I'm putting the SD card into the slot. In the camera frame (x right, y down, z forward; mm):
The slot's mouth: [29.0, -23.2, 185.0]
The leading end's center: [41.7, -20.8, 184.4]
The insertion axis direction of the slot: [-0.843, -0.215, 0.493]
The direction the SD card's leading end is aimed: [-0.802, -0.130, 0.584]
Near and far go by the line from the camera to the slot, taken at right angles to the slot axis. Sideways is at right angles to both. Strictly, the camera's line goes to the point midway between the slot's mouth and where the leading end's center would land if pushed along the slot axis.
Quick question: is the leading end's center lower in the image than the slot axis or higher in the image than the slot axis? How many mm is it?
0.2 mm lower
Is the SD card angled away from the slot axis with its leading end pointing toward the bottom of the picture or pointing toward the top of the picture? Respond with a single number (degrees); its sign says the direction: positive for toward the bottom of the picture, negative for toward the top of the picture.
5
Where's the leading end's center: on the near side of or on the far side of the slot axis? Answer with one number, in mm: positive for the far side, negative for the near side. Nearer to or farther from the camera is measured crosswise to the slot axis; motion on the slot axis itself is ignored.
5.9
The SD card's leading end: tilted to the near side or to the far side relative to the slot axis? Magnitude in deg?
5° to the far side
